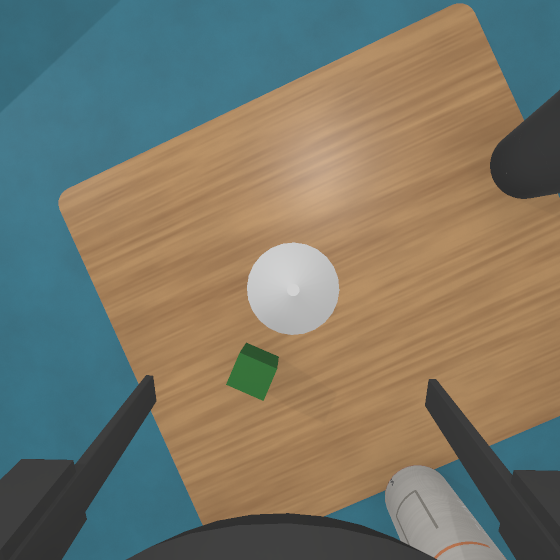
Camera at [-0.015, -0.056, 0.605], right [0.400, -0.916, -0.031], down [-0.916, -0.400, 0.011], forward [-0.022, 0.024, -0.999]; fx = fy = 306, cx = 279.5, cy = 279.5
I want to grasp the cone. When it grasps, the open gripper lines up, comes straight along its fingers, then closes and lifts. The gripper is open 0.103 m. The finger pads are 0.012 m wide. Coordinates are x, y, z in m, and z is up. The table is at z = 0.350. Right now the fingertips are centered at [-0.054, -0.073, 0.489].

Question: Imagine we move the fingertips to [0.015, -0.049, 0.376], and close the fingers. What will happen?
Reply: The fingers miss it, and close on air.

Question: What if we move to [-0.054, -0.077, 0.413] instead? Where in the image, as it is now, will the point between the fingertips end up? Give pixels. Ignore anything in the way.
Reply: [295, 348]

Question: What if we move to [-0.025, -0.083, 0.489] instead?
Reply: [345, 329]

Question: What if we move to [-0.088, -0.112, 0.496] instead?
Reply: [350, 527]

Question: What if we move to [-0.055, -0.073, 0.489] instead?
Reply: [288, 390]

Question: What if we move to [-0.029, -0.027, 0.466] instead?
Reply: [219, 280]

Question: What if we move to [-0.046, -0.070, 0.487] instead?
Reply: [290, 365]

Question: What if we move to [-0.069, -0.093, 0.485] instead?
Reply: [322, 441]

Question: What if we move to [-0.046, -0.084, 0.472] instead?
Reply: [321, 368]
